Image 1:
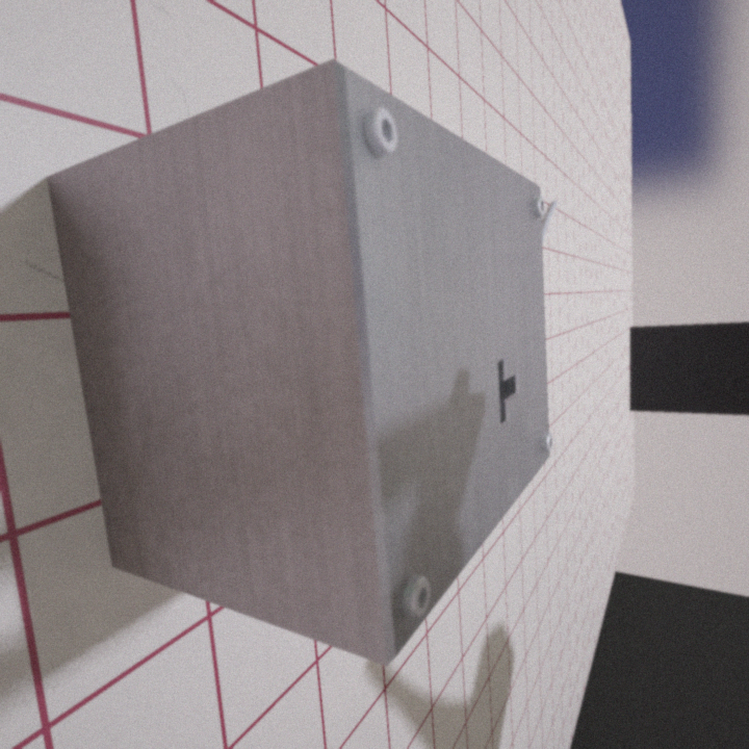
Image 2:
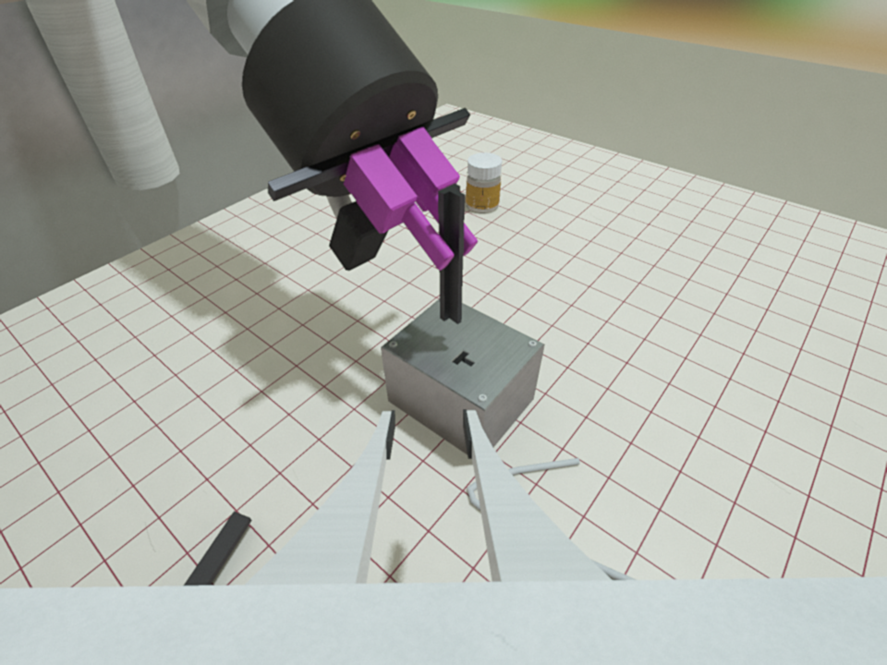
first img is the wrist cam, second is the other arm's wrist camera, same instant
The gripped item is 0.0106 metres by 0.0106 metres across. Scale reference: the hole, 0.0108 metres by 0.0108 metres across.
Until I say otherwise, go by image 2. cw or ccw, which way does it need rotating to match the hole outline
ccw
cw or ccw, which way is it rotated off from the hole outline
cw
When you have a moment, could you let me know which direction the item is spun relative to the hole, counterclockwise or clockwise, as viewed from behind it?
Clockwise
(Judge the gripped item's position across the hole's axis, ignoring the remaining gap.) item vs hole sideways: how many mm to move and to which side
7.4 mm, right
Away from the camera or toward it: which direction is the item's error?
Away from the camera.
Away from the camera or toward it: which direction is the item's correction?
Toward the camera.
